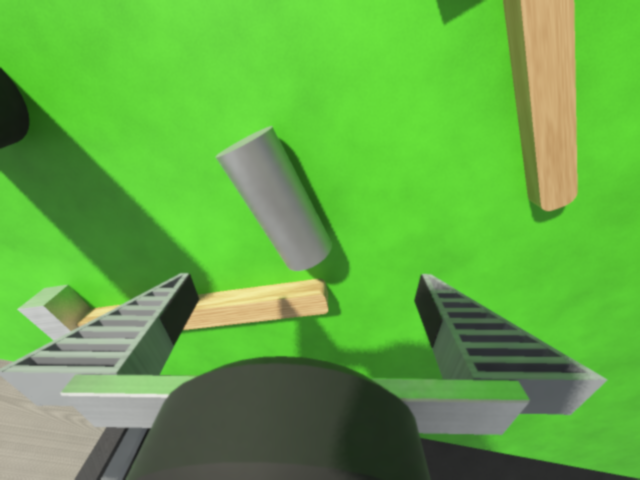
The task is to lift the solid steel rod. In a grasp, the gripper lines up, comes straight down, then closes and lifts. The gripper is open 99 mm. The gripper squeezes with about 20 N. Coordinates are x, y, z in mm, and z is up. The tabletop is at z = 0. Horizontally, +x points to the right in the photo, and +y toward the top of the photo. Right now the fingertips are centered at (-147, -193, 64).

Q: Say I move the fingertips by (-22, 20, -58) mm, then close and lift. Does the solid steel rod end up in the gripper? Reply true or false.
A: true

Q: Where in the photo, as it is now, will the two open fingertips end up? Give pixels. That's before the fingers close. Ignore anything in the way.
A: (190, 194) and (357, 193)

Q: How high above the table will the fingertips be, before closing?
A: 6 mm
